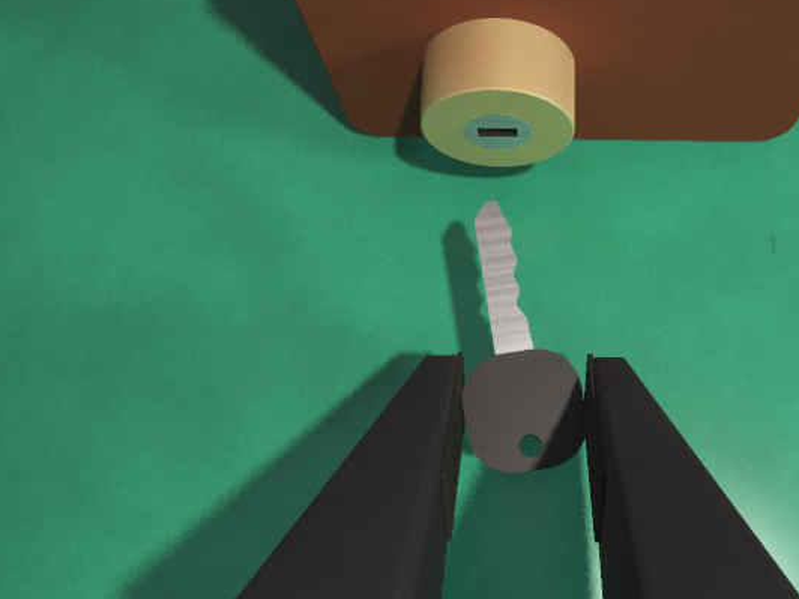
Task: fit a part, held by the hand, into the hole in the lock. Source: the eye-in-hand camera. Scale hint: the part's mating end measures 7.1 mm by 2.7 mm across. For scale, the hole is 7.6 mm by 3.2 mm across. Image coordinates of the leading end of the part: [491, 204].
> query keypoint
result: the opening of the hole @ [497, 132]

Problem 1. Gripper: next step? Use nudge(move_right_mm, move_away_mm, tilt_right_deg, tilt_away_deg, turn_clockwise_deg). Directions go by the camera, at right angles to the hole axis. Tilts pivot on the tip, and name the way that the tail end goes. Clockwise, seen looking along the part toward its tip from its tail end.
nudge(0.9, 0.8, -10, -1, 0)
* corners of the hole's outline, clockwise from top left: [477, 127], [517, 128], [517, 136], [478, 136]
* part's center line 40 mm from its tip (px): [525, 416]
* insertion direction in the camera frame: [0.01, -0.98, 0.18]
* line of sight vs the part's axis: 68°
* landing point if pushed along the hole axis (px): [492, 130]
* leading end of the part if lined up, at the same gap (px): [496, 206]
